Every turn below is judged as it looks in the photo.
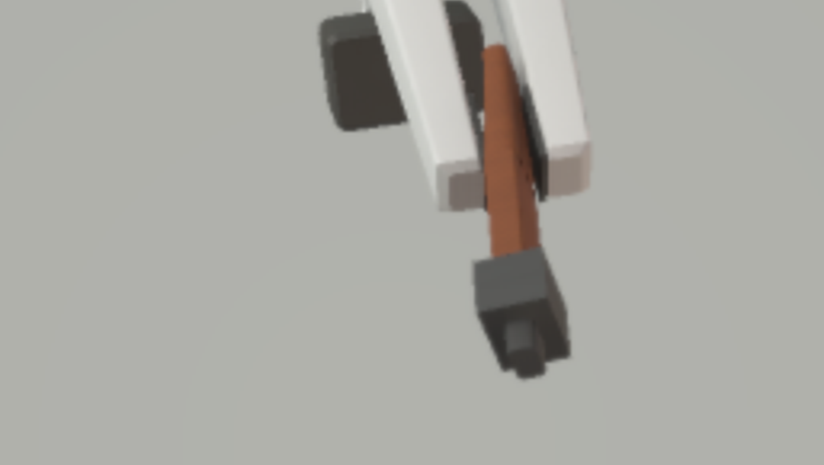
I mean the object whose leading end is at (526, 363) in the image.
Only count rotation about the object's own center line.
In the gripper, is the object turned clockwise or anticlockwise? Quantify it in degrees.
15° anticlockwise
